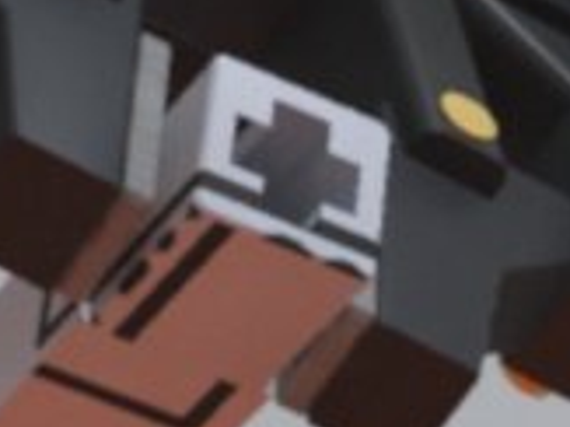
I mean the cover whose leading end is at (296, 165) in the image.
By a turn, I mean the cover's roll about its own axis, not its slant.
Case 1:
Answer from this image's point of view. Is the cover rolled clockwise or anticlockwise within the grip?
Anticlockwise

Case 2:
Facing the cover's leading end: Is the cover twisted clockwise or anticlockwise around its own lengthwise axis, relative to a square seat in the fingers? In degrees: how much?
6 deg anticlockwise

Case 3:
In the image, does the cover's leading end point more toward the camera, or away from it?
Toward
